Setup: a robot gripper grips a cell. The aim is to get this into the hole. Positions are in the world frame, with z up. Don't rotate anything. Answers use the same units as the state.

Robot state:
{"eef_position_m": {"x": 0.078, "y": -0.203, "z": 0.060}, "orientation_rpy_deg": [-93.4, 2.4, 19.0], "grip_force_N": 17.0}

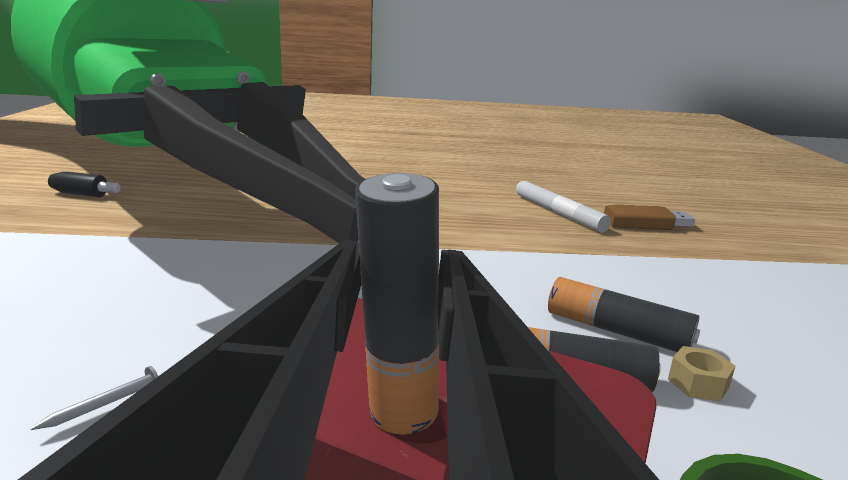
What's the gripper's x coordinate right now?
0.078
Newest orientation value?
[-93.4, 2.4, 19.0]
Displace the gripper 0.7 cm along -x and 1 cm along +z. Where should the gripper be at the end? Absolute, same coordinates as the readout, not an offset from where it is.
{"x": 0.071, "y": -0.203, "z": 0.070}
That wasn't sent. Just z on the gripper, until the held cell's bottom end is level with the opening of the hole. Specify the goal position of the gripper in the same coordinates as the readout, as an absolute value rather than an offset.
{"x": 0.078, "y": -0.203, "z": 0.059}
